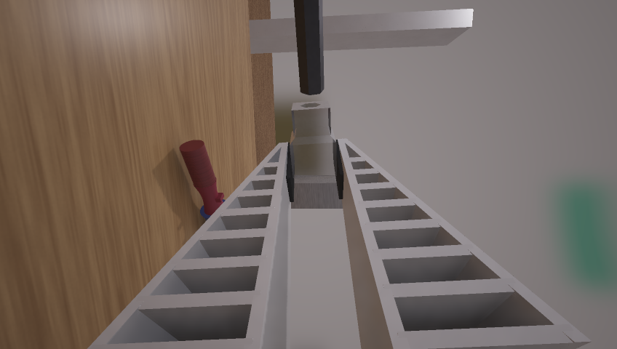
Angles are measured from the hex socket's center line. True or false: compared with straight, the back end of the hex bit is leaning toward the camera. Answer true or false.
true
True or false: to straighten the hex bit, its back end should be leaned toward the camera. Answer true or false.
false
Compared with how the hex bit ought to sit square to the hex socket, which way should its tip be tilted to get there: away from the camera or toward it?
Toward it
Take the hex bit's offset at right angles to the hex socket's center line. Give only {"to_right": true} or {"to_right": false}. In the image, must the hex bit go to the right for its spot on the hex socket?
{"to_right": false}
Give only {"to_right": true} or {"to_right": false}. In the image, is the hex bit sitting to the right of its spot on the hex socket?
{"to_right": true}
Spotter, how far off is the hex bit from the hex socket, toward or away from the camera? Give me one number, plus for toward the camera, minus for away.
+15 mm
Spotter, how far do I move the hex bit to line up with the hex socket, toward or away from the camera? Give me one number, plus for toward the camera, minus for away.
-15 mm
